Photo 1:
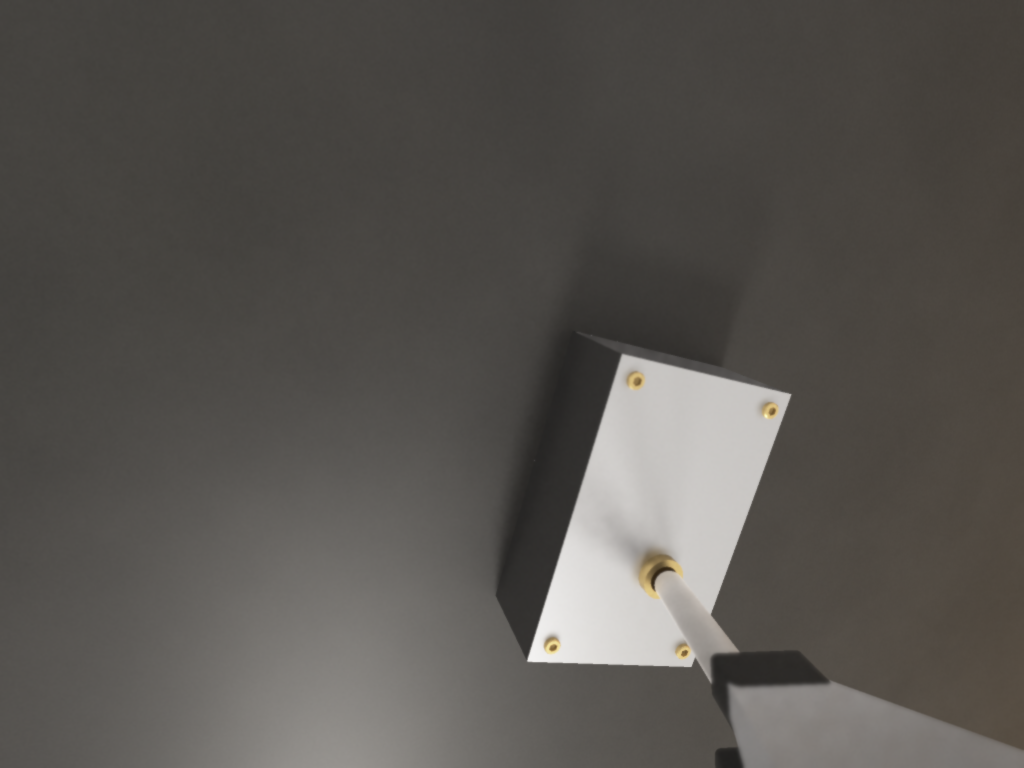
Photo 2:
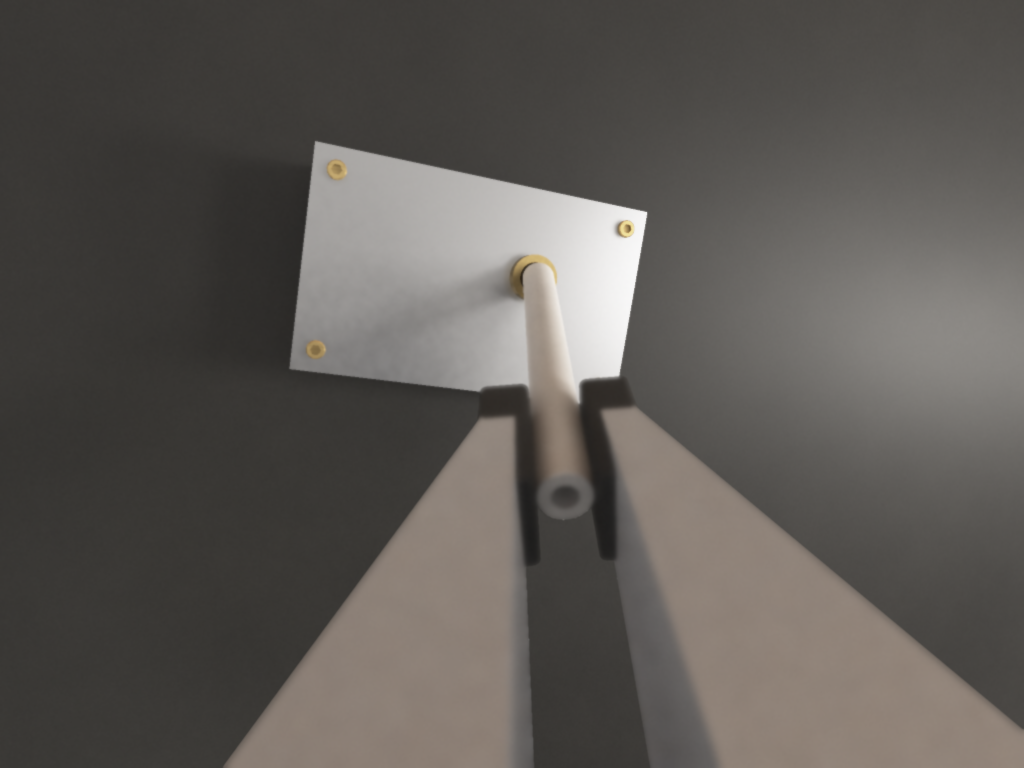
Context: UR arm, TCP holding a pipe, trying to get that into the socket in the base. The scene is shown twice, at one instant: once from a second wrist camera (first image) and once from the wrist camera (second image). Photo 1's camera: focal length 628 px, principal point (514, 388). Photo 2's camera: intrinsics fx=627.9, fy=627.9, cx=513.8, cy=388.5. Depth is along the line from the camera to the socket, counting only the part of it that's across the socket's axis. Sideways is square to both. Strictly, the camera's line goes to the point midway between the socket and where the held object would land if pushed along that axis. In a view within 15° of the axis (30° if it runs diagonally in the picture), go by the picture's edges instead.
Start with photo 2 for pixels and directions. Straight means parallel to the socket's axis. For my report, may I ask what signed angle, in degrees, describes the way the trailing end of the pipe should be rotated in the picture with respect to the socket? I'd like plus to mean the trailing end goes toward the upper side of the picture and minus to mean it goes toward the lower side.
+19°
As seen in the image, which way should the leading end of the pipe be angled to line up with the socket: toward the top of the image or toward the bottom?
bottom
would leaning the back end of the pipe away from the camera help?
yes
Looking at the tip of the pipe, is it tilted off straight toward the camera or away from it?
Away
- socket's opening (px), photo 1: (663, 579)
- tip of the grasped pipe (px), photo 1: (669, 585)
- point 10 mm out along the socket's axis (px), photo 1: (684, 601)
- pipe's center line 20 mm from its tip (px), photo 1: (688, 612)
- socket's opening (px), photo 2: (535, 278)
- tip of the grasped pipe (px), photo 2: (538, 277)
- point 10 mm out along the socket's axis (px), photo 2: (547, 277)
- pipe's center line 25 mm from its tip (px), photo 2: (542, 315)
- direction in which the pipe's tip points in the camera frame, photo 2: [-0.01, -0.48, 0.88]
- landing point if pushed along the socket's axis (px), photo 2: (535, 277)
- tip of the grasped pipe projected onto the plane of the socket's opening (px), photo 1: (663, 579)
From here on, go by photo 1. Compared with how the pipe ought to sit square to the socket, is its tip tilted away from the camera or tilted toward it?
Away from the camera
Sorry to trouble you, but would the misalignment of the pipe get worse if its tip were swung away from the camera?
Yes
